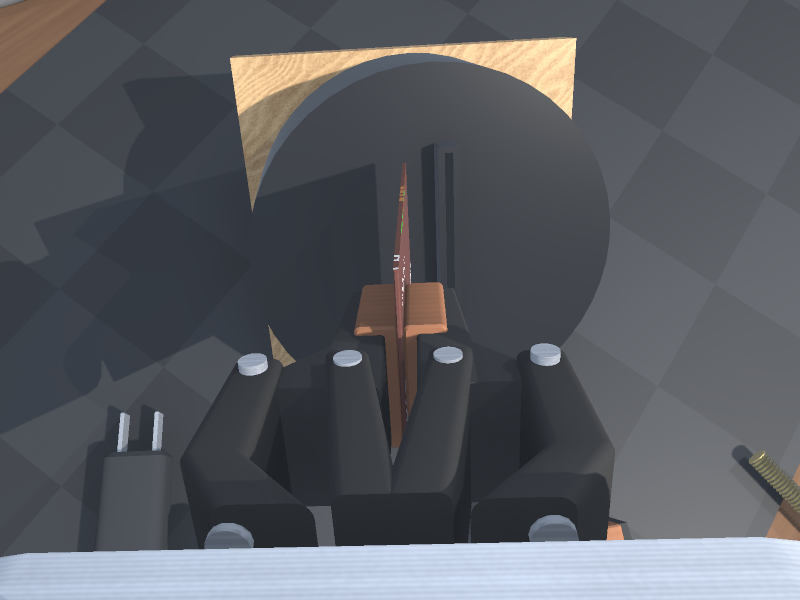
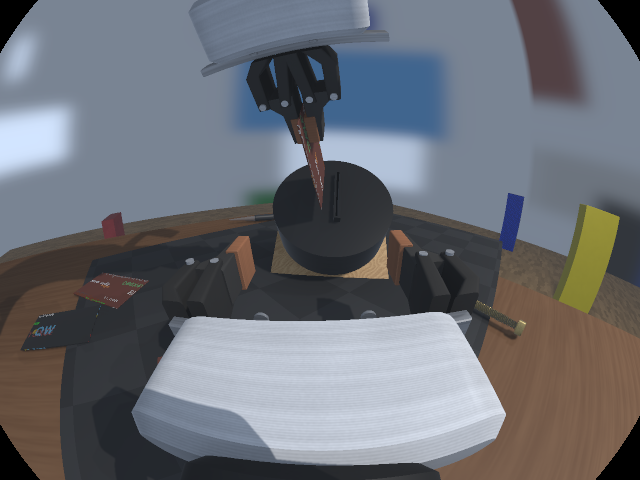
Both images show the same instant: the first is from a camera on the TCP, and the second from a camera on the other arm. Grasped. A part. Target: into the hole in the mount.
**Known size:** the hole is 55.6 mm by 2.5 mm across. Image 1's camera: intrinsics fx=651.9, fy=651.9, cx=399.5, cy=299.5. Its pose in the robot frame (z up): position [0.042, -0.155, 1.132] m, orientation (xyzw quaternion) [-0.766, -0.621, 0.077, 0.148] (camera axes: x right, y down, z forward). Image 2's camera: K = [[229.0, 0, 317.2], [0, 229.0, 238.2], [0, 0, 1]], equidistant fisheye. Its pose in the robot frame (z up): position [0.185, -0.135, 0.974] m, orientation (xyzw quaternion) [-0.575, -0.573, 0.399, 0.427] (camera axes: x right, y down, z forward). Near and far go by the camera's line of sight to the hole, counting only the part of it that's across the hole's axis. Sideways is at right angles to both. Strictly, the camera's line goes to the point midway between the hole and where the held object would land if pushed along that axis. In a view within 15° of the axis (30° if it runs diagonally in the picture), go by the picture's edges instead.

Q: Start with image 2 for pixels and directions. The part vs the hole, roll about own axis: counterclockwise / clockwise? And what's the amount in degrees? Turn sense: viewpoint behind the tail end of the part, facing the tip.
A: 0°

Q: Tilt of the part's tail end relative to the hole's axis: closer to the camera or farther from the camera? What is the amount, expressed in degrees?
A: farther, 1°

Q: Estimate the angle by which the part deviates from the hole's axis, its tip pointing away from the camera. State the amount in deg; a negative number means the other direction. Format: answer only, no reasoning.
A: -1

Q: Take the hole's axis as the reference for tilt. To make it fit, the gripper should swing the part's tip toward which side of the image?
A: Left

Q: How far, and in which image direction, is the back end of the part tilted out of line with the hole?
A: 9° to the left

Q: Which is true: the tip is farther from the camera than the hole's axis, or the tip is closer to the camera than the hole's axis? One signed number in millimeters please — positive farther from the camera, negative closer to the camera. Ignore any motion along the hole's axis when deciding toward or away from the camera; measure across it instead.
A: 0
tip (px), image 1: [408, 252]
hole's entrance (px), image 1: [450, 242]
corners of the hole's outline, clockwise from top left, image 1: [444, 153], [453, 152], [455, 322], [447, 323]
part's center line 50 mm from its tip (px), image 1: [406, 324]
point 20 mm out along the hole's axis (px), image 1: [464, 265]
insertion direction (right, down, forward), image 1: [-0.13, -0.40, 0.91]
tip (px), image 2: [323, 187]
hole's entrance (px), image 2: [337, 192]
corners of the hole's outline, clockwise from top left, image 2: [336, 171], [339, 171], [338, 215], [335, 215]
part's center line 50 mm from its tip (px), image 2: [312, 144]
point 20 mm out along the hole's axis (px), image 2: [338, 177]
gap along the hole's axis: 6 mm
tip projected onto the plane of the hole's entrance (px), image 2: [323, 191]
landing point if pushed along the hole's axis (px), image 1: [405, 246]

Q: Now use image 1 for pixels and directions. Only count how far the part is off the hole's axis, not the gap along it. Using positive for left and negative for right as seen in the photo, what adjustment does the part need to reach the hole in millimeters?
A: -13 mm

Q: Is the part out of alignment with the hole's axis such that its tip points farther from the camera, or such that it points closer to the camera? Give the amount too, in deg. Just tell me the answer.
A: farther, 5°
